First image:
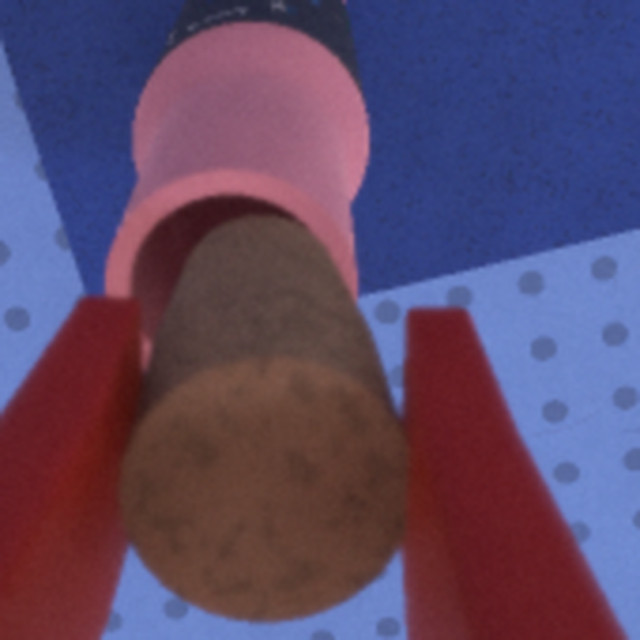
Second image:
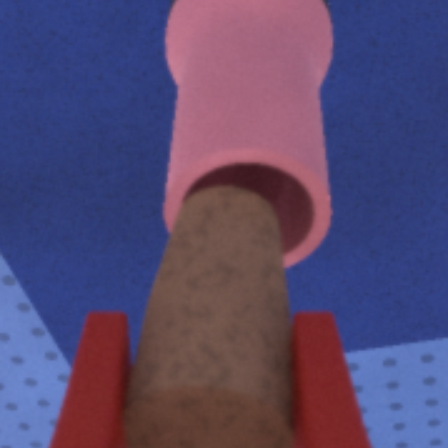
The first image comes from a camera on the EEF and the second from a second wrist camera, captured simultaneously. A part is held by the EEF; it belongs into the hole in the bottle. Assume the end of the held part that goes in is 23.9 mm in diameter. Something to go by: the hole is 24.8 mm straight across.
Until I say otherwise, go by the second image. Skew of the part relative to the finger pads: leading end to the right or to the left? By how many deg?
right, 5°

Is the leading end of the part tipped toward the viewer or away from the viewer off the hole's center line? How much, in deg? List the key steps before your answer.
Leading end at [227, 225]
30 mm back along its center line: [214, 355]
If it were straight, that would be at [222, 352]
The difference has a component of 2.9 px away from the viewer
At about 4.07 px/mm, that's 2.9 / 4.07 = 0.7 mm
Its rear end leans asin(0.7 / 30) = 1° that way, so its leading end points toward the viewer
Final answer: toward, 1°
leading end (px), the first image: [260, 290]
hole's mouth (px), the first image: [231, 290]
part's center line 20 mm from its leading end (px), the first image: [263, 364]
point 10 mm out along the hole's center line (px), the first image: [226, 326]
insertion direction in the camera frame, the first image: [0.00, -0.27, 0.96]
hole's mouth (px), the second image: [247, 215]
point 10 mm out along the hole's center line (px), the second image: [246, 253]
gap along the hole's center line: 1.9 mm
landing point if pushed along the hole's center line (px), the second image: [227, 218]
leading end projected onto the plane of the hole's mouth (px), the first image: [261, 283]
